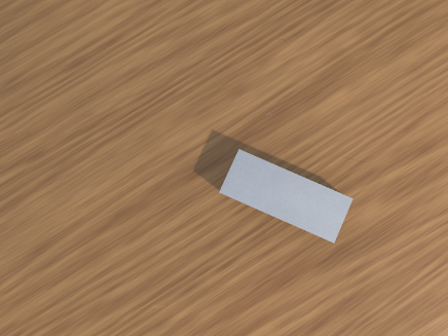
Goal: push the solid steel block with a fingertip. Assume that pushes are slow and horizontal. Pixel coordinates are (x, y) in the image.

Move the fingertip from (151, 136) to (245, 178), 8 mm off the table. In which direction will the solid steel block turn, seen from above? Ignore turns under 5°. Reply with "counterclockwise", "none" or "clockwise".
none
